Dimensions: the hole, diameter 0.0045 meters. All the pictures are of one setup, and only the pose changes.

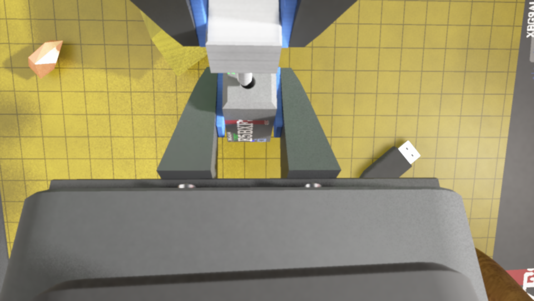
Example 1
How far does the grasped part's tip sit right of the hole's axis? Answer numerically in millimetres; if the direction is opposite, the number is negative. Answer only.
-0.9
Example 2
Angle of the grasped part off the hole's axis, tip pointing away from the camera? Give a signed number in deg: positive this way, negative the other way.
0
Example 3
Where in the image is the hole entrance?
[247, 81]
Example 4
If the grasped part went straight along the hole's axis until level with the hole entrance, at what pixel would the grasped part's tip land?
[244, 83]
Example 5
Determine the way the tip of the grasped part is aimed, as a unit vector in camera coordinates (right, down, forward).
[-0.05, 0.27, 0.96]
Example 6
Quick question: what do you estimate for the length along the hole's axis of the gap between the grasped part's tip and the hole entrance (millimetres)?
1.2 mm

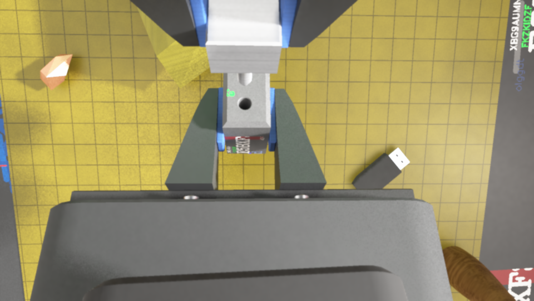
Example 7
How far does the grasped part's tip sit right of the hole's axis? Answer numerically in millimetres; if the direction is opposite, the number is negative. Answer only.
0.0
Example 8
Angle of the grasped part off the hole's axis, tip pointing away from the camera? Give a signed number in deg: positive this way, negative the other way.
0
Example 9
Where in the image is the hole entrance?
[244, 103]
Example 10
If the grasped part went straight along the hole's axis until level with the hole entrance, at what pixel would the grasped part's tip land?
[244, 103]
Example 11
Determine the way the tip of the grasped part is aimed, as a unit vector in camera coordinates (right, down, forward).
[-0.05, 0.27, 0.96]
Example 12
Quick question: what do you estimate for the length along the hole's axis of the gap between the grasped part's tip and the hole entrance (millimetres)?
16.4 mm

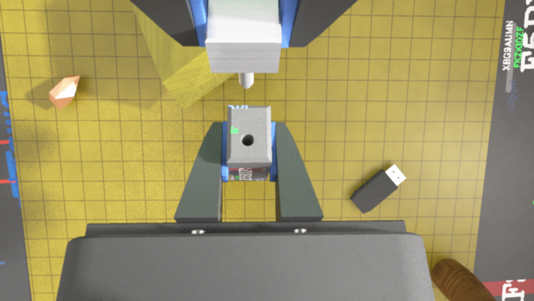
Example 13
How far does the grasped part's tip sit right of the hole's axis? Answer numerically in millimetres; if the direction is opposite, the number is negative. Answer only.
-0.5
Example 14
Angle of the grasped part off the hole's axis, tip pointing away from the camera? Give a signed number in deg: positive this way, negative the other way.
-2
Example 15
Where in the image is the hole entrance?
[247, 139]
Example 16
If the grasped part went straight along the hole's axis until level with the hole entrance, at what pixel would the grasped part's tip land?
[246, 118]
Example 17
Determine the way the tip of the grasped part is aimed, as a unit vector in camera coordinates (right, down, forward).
[-0.03, 0.31, 0.95]
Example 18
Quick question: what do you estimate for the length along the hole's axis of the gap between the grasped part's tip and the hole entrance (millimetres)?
28.3 mm

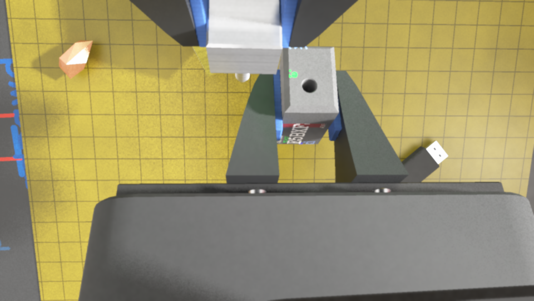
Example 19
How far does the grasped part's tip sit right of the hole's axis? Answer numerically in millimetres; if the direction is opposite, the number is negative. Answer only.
-20.5
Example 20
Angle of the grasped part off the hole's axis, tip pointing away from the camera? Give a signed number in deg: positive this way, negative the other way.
2
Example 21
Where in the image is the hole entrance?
[309, 85]
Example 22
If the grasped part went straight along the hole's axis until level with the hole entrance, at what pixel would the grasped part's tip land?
[242, 78]
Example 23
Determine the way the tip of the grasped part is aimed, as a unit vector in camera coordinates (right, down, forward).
[-0.08, 0.23, 0.97]
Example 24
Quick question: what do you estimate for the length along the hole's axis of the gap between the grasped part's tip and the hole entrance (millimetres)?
0.2 mm

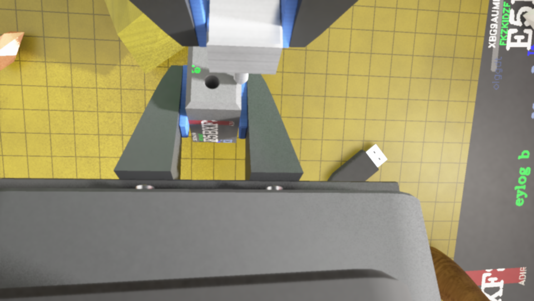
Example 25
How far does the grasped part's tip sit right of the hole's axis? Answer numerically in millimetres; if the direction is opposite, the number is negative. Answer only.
8.6
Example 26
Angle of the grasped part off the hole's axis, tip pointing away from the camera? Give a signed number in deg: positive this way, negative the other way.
1
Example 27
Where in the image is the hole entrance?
[211, 81]
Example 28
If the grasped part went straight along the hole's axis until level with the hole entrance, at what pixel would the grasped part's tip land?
[240, 82]
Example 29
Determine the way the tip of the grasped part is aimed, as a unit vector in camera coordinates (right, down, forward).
[-0.09, 0.26, 0.96]
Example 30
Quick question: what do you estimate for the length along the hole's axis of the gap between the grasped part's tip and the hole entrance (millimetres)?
0.8 mm
